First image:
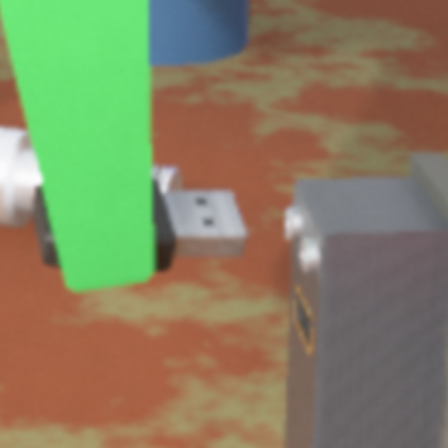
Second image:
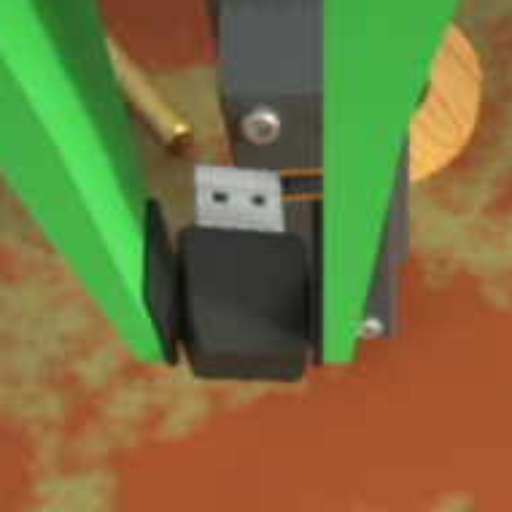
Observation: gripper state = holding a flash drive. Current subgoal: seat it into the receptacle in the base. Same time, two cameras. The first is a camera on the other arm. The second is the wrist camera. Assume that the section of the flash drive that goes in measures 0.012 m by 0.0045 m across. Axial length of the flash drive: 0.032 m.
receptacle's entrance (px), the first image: (303, 319)
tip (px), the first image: (237, 223)
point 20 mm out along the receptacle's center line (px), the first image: (177, 324)
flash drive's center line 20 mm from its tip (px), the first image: (114, 223)
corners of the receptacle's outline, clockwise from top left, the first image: (297, 290), (311, 321), (310, 350), (296, 318)
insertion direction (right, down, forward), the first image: [0.99, -0.02, 0.17]
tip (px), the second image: (234, 179)
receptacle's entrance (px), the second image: (319, 184)
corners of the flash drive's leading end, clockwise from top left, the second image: (193, 163), (279, 171), (274, 195), (191, 188)
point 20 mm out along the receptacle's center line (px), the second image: (317, 293)
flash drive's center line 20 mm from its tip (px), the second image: (243, 293)
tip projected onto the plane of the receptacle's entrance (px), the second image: (237, 127)
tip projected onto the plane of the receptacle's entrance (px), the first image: (294, 221)
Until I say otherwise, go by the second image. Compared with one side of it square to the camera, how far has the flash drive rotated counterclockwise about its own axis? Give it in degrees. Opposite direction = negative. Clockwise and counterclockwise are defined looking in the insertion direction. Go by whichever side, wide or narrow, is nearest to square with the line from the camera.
-10.4
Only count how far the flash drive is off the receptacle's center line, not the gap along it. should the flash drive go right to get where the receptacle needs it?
yes
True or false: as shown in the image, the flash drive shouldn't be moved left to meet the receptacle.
True
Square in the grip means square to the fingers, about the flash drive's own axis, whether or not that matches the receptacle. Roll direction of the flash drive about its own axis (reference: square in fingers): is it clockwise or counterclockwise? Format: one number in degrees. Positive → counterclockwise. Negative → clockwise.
-12.0
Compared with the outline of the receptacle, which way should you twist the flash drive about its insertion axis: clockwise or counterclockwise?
Twist it counterclockwise.
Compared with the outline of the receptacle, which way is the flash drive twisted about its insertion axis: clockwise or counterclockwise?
It's twisted clockwise.
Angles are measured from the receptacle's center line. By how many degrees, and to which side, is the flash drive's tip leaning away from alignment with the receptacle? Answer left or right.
5.7 degrees, left
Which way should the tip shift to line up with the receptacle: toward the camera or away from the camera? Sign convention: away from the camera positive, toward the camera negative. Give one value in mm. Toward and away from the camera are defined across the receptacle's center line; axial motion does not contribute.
10.8
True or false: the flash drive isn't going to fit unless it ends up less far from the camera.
False
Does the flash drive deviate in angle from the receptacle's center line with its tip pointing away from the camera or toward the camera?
away
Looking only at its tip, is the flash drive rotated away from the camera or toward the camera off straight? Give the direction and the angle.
Away from the camera, 4.6°
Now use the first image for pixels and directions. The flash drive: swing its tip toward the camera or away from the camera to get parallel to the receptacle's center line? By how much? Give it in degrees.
toward, 7.3°
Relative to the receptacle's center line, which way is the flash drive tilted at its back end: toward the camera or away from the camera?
toward
